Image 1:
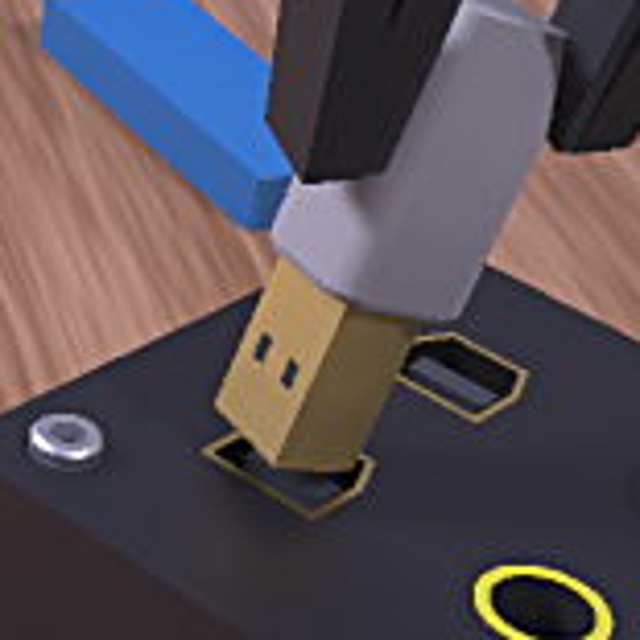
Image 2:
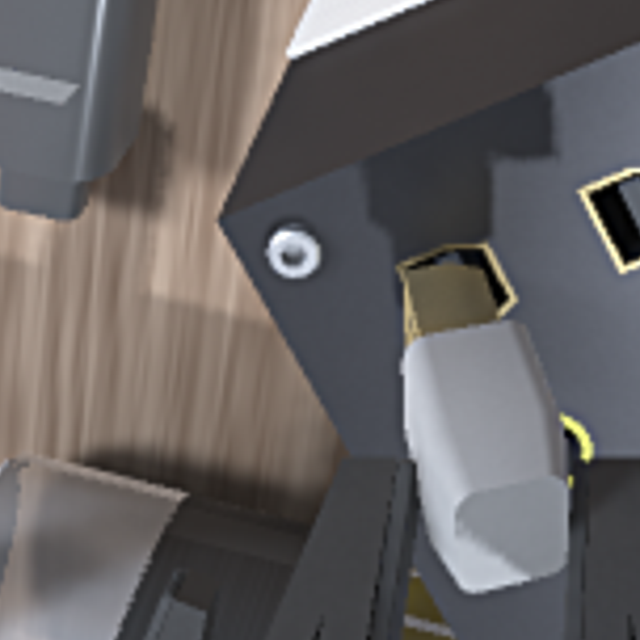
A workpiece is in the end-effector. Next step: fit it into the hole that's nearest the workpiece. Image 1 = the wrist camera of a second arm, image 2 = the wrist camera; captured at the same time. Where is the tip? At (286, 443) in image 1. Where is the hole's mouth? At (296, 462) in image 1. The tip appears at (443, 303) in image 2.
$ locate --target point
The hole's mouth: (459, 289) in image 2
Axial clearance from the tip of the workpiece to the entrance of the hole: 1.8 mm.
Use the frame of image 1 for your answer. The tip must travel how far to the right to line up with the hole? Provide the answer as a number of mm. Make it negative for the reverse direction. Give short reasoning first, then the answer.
Tip at (286, 443), hole at (296, 462)
Gap along the axis ≈ 1.8 mm
Pushed straight in, it lands at (281, 466)
Its miss has a component of 14.1 px to the left
Scale that way ≈ 15.29 px/mm
Offset = 14.1 / 15.29 = 0.9 mm
Answer: 0.9

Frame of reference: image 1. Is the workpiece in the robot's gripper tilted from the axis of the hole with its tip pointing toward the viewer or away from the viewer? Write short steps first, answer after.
If it were straight, the workpiece would be seen about 57° from end-on
It's seen about 71° from end-on
Its rear end leans 71 - 57 = 14° away from the viewer, so its tip points toward the viewer
Answer: toward

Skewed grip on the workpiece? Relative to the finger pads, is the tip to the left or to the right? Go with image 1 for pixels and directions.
left

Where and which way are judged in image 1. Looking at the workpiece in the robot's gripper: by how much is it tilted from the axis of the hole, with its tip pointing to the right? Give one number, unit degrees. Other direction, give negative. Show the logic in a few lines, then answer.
Tip at (286, 443)
30 mm back along its center line: (480, 19)
If it were straight, that would be at (387, 25)
The difference has a component of 91.8 px to the right
At about 17.05 px/mm, that's 91.8 / 17.05 = 5.4 mm
Its rear end leans asin(5.4 / 30) = 10° that way, so its tip points to the left
Answer: -10

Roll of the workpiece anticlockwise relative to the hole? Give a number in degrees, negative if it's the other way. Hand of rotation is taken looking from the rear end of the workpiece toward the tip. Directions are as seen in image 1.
-24

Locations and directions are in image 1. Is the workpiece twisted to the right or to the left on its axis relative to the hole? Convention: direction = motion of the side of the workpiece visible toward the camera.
left

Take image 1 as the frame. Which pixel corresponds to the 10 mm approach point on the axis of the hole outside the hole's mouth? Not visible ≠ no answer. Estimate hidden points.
(327, 335)

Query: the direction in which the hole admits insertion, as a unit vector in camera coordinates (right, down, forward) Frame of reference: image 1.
[-0.11, 0.81, 0.58]

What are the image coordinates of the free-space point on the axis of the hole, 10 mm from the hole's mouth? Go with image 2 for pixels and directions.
(447, 361)

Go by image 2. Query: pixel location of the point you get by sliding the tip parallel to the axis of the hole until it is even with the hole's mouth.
(446, 291)
